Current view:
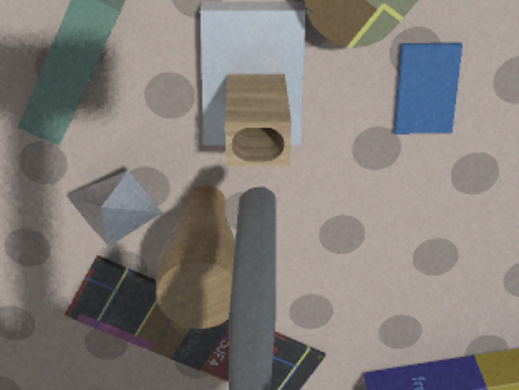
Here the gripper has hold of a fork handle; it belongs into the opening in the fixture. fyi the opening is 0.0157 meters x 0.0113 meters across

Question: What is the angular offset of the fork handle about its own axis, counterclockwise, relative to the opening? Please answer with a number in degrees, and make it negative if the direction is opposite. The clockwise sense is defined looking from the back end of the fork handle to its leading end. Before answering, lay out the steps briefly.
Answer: Across its leading end, its midline runs from (246, 194) to (268, 191)
Matched to the opening, that would run from (246, 192) to (268, 193)
So it's rolled about 13° counterclockwise
Answer: 13
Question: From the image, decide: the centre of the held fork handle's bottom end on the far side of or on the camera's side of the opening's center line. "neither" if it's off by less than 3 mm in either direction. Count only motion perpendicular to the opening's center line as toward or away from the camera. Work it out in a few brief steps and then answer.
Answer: Leading end at (257, 192), opening at (258, 144)
Gap along the axis ≈ 11.8 mm
Pushed straight in, it lands at (256, 173)
Its miss has a component of 28.6 px away from the camera
Scale that way ≈ 2.95 px/mm
Offset = 28.6 / 2.95 = 9.7 mm
Answer: far side
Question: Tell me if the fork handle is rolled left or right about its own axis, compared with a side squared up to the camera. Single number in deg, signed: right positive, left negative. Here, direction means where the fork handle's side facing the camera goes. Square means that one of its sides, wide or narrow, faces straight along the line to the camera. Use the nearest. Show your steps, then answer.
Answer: Across its leading end, its midline runs from (246, 194) to (268, 191)
Square to the camera, that would run from (246, 192) to (268, 193)
So it's rolled about 14° left
Answer: -14
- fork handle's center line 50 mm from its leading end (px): (252, 303)
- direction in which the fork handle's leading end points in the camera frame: [0.04, -0.44, 0.90]
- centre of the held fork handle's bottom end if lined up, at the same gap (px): (258, 163)
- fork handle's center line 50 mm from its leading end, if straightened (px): (261, 303)
